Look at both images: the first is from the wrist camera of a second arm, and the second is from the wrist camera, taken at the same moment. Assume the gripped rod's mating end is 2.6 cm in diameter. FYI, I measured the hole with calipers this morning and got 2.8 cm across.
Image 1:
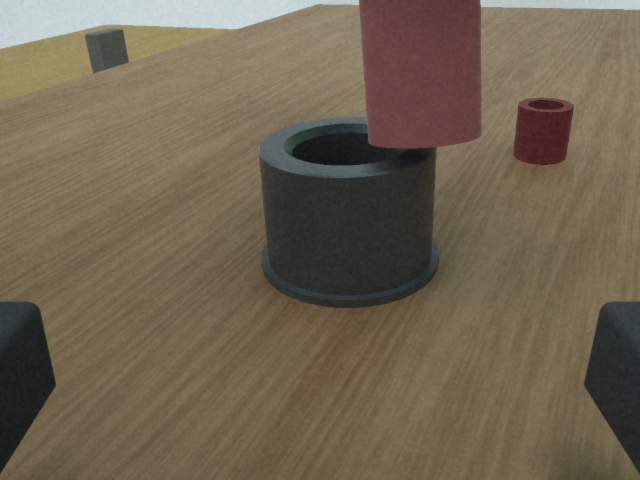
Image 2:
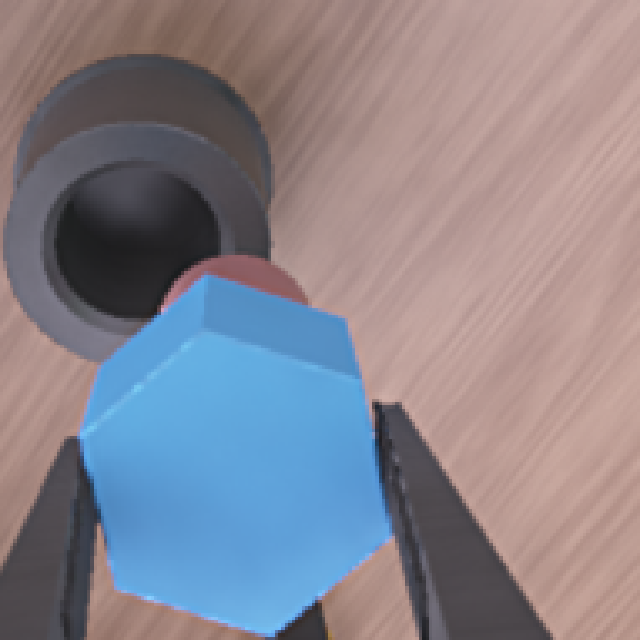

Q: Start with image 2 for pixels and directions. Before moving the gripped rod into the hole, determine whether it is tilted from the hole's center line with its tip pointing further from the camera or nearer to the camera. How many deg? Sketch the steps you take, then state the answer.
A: If it were straight, the gripped rod would be seen about 27° from end-on
It's seen about 18° from end-on
Its back end leans 27 - 18 = 9° nearer to the camera, so its tip points further from the camera
=> 9 degrees further
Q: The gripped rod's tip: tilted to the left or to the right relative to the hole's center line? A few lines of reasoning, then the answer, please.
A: Tip at (236, 330)
50 mm back along its center line: (237, 449)
If it were straight, that would be at (249, 507)
The difference has a component of 12.9 px to the left
At about 7.67 px/mm, that's 12.9 / 7.67 = 1.7 mm
Its back end leans asin(1.7 / 50) = 2° that way, so its tip points to the right
=> right
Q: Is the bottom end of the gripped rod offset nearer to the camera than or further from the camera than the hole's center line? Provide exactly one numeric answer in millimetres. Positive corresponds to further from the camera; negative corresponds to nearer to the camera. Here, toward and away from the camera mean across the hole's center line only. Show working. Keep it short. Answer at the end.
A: Image 2: tip at (236, 330), hole at (137, 250)
Image 1: tip at (424, 137), hole at (346, 142)
Let g be the gap along the axis, d the offset away from image 2's camera, and s the offset to the right in image 2
s ≈ 16.5 mm
In image 2 it looks 11.9 mm out along the axis: 0.41 g + 0.91 d - 0.08 s = 11.9
In image 1 it looks 0.6 mm out along the axis: 0.95 g - 0.32 d + 0.04 s = 0.6
Solving: g = 4.2 mm, d = 12.6 mm
=> 12.6
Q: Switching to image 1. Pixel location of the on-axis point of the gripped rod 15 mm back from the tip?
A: (421, 70)
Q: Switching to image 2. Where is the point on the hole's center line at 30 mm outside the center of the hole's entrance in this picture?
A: (130, 334)
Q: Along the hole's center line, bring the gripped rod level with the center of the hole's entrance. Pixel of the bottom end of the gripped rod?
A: (235, 319)
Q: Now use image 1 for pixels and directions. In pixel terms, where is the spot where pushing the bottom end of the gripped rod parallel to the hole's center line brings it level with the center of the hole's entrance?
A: (423, 154)
